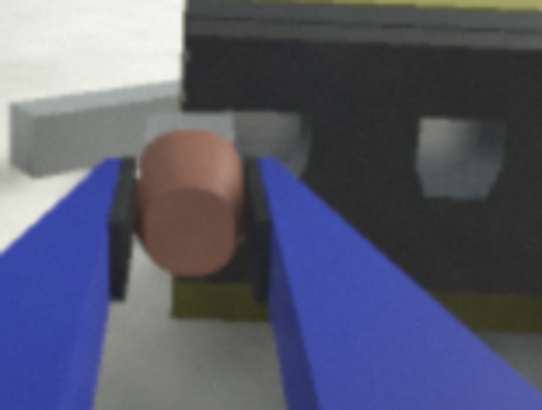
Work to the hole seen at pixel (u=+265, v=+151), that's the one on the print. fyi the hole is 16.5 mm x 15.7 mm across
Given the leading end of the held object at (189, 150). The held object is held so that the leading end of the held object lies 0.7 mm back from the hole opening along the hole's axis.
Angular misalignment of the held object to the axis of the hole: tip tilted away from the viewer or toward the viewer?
Toward

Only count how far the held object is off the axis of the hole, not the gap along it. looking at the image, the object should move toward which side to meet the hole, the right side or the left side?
the right side

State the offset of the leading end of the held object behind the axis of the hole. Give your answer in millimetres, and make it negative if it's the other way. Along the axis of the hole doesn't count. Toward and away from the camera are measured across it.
-2.4

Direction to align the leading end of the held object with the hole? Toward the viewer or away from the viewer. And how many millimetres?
2.4 mm away

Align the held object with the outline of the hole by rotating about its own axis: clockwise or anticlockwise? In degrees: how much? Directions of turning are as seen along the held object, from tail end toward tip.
2.5° clockwise

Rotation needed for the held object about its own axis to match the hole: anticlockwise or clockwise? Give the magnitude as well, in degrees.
2.5° clockwise
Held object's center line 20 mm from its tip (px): (189, 195)
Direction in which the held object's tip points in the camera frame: [0.00, -0.34, 0.94]
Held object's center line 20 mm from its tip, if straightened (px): (190, 188)
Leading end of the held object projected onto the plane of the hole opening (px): (189, 149)
